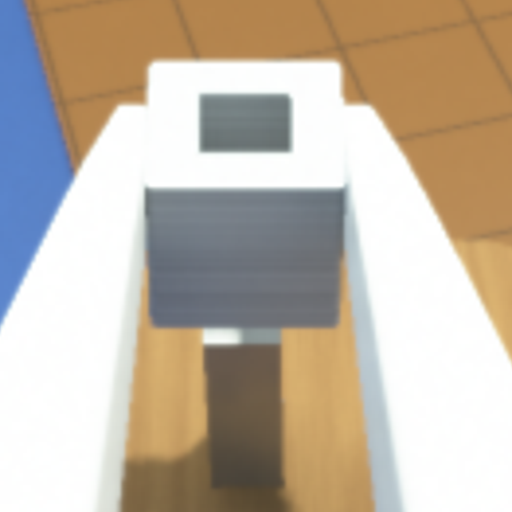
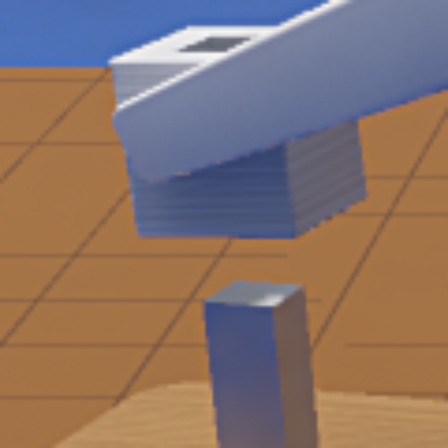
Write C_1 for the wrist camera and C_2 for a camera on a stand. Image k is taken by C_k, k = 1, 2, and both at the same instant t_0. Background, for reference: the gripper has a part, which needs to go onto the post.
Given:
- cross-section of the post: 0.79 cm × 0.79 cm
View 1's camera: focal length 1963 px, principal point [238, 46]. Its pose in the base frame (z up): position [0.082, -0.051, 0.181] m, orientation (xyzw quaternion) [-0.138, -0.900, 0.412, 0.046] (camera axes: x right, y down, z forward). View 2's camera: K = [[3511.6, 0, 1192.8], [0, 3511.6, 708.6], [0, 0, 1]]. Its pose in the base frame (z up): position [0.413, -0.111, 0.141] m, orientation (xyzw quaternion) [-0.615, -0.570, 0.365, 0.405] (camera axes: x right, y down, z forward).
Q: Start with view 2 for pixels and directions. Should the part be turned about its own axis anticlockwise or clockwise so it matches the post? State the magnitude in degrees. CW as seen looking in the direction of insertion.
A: Anticlockwise, 0.1 deg

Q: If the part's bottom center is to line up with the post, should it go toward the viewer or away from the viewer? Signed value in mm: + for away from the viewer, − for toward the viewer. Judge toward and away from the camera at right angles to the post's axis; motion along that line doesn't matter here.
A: -0.2

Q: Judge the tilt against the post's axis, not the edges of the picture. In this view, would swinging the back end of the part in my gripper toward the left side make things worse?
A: Yes

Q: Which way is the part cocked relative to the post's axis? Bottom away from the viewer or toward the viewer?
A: Toward

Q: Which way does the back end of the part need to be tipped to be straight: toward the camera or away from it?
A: The back end needs to be tipped toward the camera.
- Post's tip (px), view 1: [241, 314]
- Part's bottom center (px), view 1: [244, 263]
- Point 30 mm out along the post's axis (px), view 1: [231, 96]
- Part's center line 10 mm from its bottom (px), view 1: [244, 188]
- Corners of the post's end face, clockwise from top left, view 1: [203, 286], [279, 284], [280, 343], [202, 344]
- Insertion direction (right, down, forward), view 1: [0.03, 0.75, 0.66]
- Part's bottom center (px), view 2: [254, 217]
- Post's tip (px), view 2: [253, 293]
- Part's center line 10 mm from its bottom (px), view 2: [241, 123]
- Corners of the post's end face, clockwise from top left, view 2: [202, 301], [235, 280], [304, 285], [272, 307]
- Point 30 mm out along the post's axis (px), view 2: [225, 11]
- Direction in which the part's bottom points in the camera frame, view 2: [0.04, 0.93, 0.37]
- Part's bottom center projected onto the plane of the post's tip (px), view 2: [261, 292]
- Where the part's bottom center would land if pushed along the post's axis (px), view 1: [247, 318]

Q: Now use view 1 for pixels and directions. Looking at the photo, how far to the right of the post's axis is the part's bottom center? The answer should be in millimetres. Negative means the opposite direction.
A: 0.5

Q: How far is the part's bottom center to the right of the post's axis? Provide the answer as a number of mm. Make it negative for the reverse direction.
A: 0.5

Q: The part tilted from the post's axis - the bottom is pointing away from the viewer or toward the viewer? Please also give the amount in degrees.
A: Toward, 3.4 deg

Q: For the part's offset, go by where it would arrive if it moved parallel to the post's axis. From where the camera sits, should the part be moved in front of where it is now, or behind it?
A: behind

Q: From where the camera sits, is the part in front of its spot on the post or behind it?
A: in front
